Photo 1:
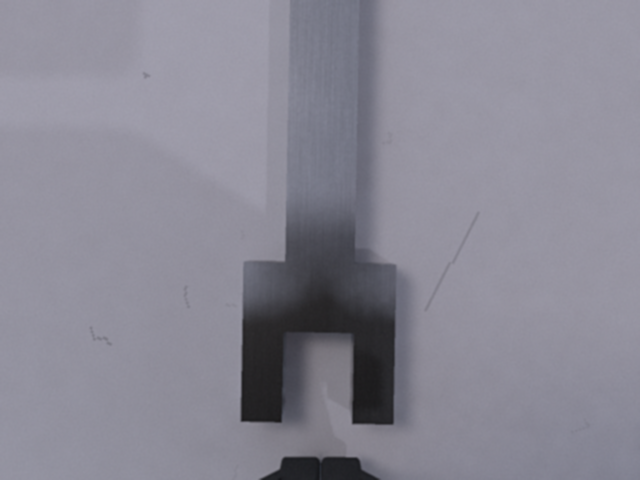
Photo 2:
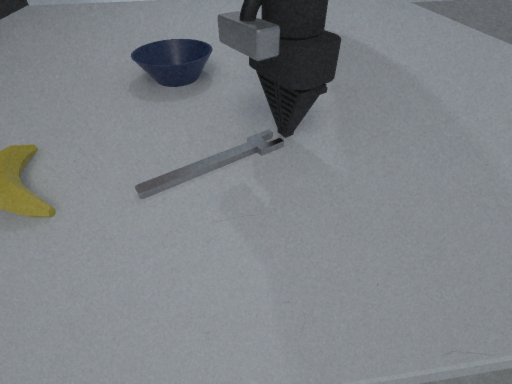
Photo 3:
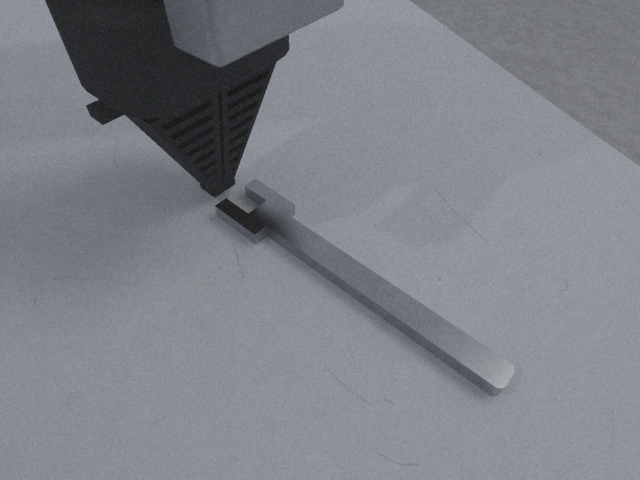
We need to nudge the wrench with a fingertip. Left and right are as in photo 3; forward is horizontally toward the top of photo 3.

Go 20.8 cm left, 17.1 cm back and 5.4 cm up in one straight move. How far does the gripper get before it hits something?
All the way
